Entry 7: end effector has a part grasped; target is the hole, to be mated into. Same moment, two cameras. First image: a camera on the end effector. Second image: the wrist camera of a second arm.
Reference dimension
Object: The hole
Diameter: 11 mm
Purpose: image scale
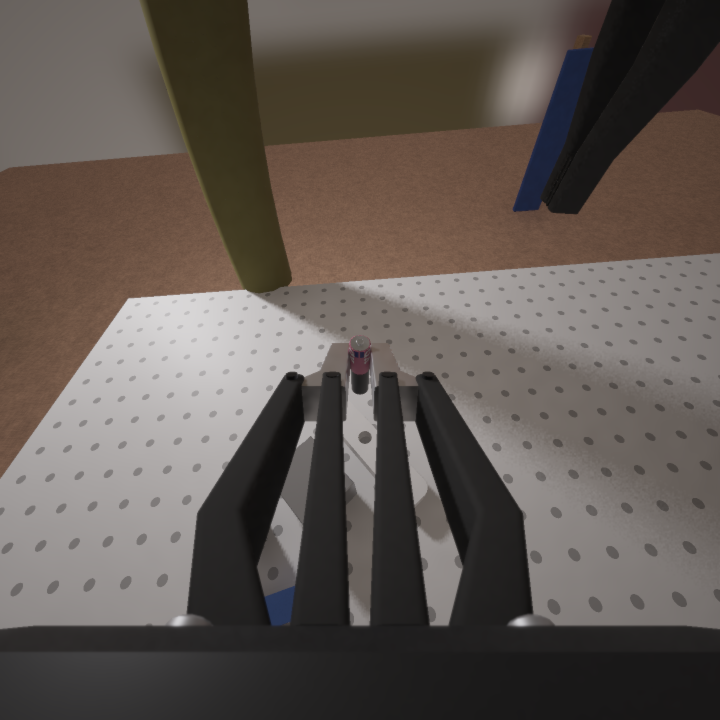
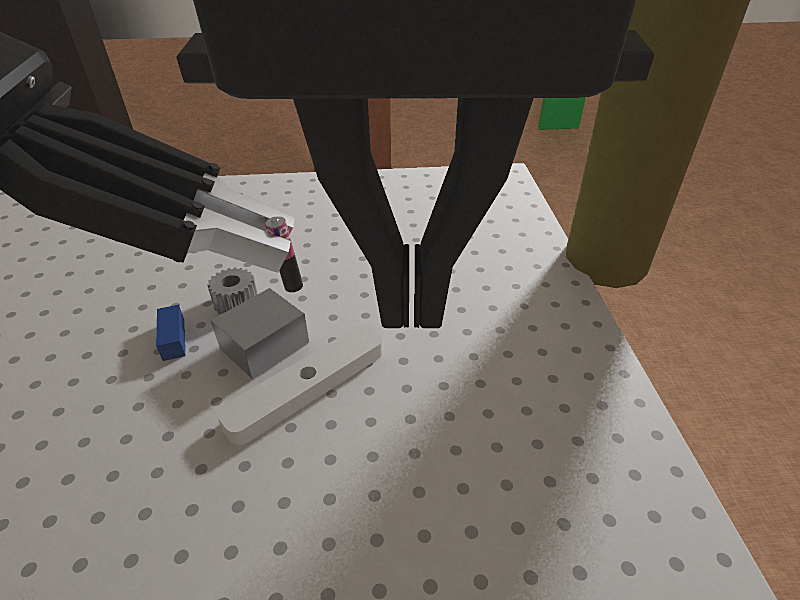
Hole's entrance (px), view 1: [365, 437]
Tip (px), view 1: [360, 387]
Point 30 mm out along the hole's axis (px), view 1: [363, 420]
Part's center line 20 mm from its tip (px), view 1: [360, 369]
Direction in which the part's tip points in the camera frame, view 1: [0.00, 0.57, 0.82]
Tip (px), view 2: [294, 286]
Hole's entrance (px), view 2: [307, 372]
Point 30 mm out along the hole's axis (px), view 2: [302, 339]
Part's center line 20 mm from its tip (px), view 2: [285, 258]
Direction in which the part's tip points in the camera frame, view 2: [0.07, 0.72, 0.69]
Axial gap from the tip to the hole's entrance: 71.6 mm
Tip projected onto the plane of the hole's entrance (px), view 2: [308, 372]
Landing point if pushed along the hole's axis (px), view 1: [365, 436]
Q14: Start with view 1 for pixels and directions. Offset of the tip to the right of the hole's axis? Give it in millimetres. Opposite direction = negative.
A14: 0.1
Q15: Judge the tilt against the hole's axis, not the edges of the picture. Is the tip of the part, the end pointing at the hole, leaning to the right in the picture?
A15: No
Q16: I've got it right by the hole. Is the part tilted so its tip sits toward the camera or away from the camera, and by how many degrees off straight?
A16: Tip away from the camera, 4°
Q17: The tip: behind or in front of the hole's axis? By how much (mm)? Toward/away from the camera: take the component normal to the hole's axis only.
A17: Behind, 0.7 mm
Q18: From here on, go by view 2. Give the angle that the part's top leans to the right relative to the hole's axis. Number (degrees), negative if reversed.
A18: -5
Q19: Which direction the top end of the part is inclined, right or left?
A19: It is inclined to the left.
